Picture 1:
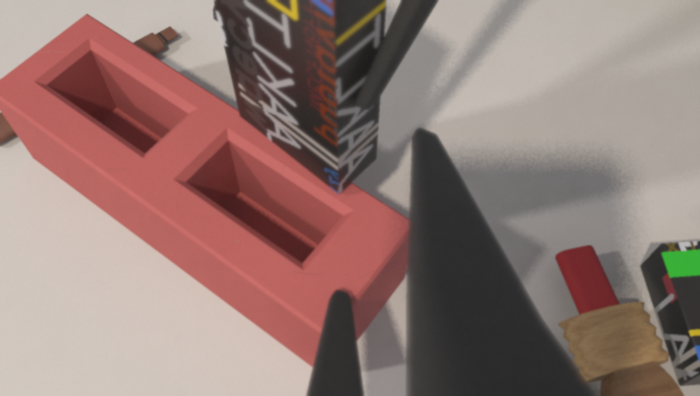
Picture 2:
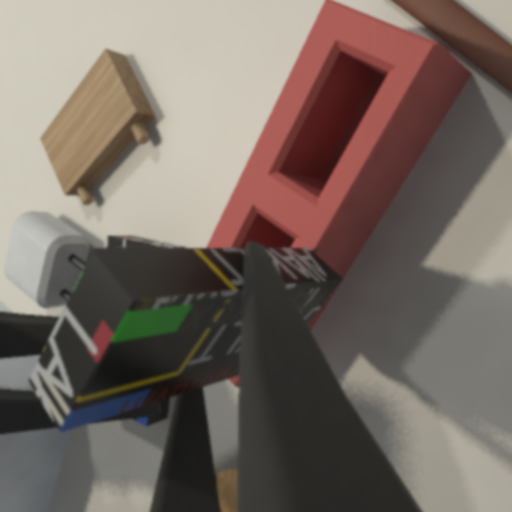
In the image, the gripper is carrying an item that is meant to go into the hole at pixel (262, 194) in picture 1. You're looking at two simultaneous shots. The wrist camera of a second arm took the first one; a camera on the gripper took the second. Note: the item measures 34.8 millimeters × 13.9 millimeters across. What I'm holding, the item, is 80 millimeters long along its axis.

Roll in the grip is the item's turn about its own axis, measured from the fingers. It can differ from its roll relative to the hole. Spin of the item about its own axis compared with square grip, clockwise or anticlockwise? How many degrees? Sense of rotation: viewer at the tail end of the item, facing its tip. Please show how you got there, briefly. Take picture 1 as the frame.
Across its tip, its midline runs from (288, 153) to (324, 123)
Square in the fingers, that would run from (290, 155) to (322, 121)
So it's rolled about 6° clockwise
Final answer: clockwise, 6 deg
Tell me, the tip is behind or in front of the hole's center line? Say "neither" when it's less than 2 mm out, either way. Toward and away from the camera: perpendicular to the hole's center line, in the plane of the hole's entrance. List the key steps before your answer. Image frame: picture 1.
Picture 1: tip at (306, 138), hole at (262, 194)
Picture 2: tip at (292, 307), hole at (246, 275)
Let g be the gap along the axis, d the offset away from picture 1's camera, and s the offset to the right in picture 1
s ≈ 12.3 mm
In picture 1 it looks 12.3 mm out along the axis: 0.51 g + 0.86 d - 0.06 s = 12.3
In picture 2 it looks -12.5 mm out along the axis: 0.57 g - 0.82 d - 0.06 s = -12.5
Solving: g = 0.6 mm, d = 14.8 mm
Final answer: behind
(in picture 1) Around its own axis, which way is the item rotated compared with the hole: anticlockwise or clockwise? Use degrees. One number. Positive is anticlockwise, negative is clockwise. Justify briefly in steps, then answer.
Across its tip, its midline runs from (288, 153) to (324, 123)
Matched to the hole, that would run from (290, 155) to (322, 121)
So it's rolled about 6° clockwise
Final answer: -6
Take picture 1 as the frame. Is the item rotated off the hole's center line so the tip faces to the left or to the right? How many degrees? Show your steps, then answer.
Tip at (306, 138)
30 mm back along its center line: (299, 57)
If it were straight, that would be at (302, 57)
The difference has a component of 3.1 px to the left
At about 4.64 px/mm, that's 3.1 / 4.64 = 0.7 mm
Its tail end leans asin(0.7 / 30) = 1° that way, so its tip points to the right
Final answer: right, 1 deg
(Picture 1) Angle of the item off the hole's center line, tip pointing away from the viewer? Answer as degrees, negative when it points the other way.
0
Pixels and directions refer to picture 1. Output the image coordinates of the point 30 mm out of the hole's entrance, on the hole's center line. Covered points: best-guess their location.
(250, 120)
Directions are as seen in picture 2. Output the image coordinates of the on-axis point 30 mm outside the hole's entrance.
(184, 282)
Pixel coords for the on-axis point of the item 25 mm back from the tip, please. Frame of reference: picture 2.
(244, 315)
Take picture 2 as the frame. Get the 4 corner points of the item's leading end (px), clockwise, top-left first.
(309, 249), (341, 278), (275, 362), (248, 332)
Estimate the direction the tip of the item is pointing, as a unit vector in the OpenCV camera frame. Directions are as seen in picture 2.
[0.64, -0.06, 0.77]
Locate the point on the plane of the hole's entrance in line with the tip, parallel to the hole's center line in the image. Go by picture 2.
(293, 307)
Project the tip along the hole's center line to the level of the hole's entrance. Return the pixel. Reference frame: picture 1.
(307, 140)
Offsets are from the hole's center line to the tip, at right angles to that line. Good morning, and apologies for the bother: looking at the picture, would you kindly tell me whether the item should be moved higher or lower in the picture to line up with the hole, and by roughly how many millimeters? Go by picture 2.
Higher, by 12.0 mm
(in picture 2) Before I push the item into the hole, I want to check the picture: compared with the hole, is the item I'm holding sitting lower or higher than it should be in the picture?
lower
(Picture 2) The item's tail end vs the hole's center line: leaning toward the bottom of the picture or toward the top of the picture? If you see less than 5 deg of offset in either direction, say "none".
none
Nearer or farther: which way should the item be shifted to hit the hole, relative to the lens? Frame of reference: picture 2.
Farther
